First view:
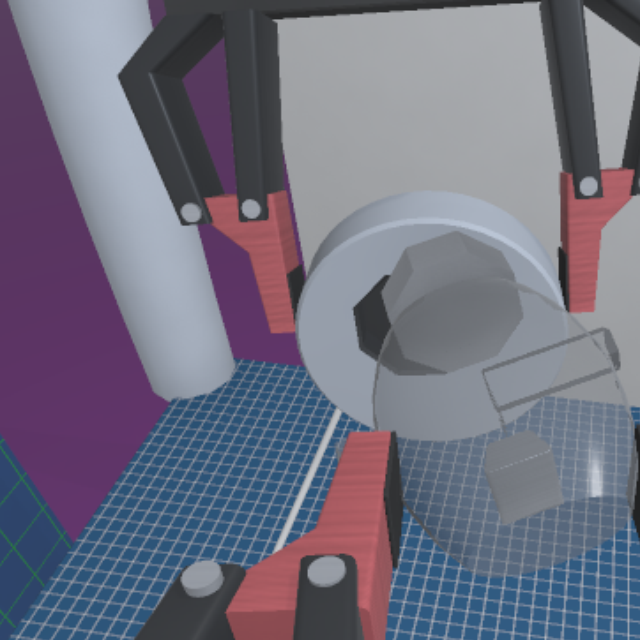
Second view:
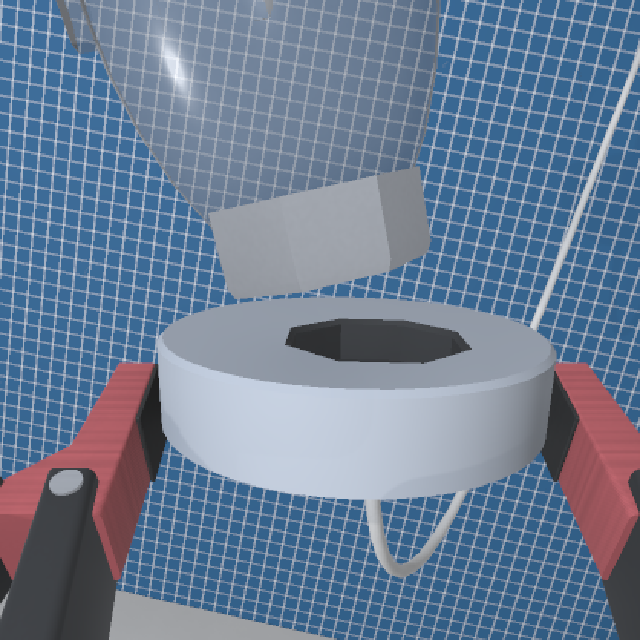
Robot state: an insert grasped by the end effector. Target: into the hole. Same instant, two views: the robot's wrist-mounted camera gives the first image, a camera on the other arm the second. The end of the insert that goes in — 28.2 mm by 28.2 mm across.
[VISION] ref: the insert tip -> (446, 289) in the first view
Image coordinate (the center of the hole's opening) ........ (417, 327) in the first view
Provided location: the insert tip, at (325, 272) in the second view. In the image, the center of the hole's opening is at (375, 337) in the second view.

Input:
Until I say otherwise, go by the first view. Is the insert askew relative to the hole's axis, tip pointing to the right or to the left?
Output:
Left

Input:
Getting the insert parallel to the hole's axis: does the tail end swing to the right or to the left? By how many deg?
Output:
13° left

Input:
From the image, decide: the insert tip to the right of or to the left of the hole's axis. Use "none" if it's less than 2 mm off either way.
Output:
Right

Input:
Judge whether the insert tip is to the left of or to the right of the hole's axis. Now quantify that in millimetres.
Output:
6.8 mm right

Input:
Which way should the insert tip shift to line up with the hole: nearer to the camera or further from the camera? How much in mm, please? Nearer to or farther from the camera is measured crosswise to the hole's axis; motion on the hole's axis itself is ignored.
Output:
20.7 mm further

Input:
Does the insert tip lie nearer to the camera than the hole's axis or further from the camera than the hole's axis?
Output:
Nearer

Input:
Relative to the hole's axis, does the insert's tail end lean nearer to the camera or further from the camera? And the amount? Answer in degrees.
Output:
1° nearer

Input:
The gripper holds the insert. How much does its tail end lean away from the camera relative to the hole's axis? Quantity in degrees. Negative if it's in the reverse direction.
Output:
-1
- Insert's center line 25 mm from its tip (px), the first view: (473, 352)
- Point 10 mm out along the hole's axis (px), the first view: (415, 350)
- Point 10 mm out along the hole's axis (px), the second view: (378, 282)
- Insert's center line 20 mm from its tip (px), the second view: (294, 125)
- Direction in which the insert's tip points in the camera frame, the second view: [0.21, 0.94, 0.27]
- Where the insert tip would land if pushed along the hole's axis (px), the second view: (323, 368)
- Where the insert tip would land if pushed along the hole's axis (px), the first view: (447, 258)
